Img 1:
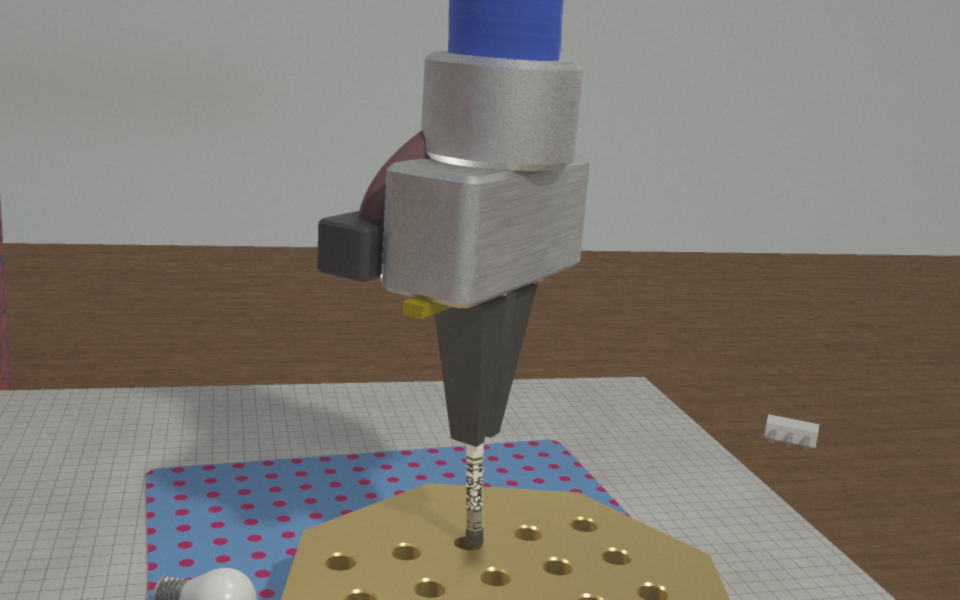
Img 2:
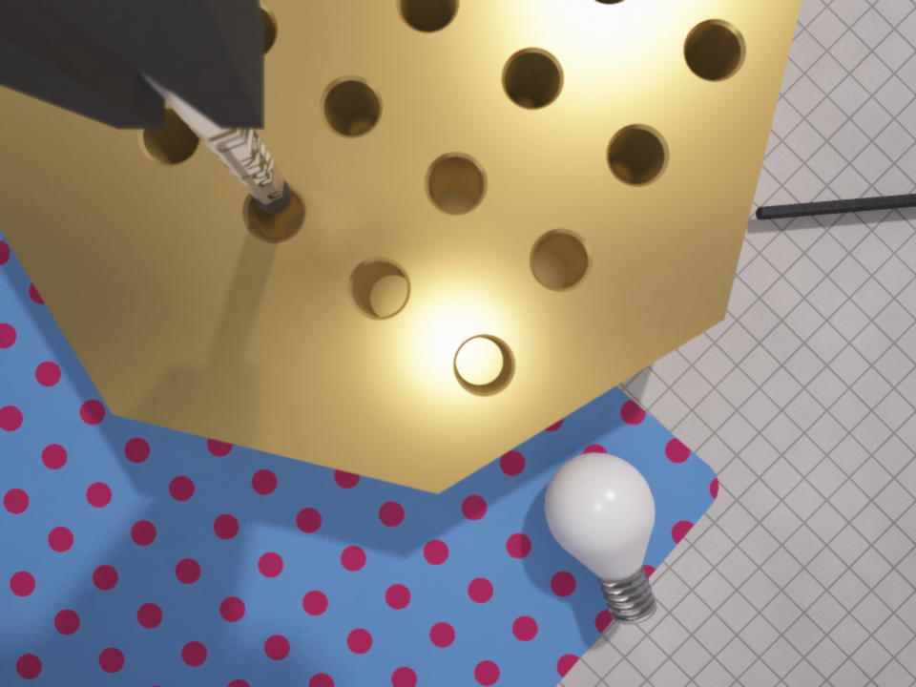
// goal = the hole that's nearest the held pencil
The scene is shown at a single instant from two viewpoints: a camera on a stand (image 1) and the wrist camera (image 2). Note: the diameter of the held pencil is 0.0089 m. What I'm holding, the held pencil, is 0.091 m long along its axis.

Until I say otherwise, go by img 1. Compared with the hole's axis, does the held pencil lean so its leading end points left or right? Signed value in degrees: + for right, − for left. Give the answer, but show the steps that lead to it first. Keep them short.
Leading end at (474, 543)
50 mm back along its center line: (474, 456)
If it were straight, that would be at (481, 451)
The difference has a component of 6.5 px left
At about 2.08 px/mm, that's 6.5 / 2.08 = 3.1 mm
Its back end leans asin(3.1 / 50) = 4° that way, so its leading end points right
Final answer: 4
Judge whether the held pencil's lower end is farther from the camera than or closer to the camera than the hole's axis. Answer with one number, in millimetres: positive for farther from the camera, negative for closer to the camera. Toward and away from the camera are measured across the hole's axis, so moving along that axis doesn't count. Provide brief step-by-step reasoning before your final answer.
Img 1: leading end at (474, 543), hole at (468, 542)
Img 2: leading end at (274, 196), hole at (274, 211)
Let g be the gap along the axis, d the offset away from img 1's camera, and s the offset to the right in img 1
s ≈ 3.1 mm
In img 1 it looks -0.5 mm out along the axis: 0.87 g + 0.5 d = -0.5
In img 2 it looks -3.1 mm across the axis (down is positive): 0.9 d - 0.43 s = -3.1
Solving: g = 0.6 mm, d = -2.0 mm
Final answer: -2.0
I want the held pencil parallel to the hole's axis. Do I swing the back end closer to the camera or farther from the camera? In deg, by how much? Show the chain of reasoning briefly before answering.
If it were straight, the held pencil would be seen about 60° from end-on
It's seen about 54° from end-on
Its back end leans 60 - 54 = 6° closer to the camera, so its leading end points farther from the camera
Final answer: 6 degrees farther
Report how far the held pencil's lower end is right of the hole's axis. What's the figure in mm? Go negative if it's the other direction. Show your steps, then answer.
Leading end at (474, 543), hole at (468, 542)
Gap along the axis ≈ 0.6 mm
Pushed straight in, it lands at (474, 544)
Its miss has a component of 6.1 px right
Scale that way ≈ 2.01 px/mm
Offset = 6.1 / 2.01 = 3.0 mm
Final answer: 3.0
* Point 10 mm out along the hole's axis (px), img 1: (469, 524)
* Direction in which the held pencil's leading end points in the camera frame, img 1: [0.00, 0.93, 0.38]
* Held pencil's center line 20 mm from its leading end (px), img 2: (256, 172)
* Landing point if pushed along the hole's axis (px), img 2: (275, 197)
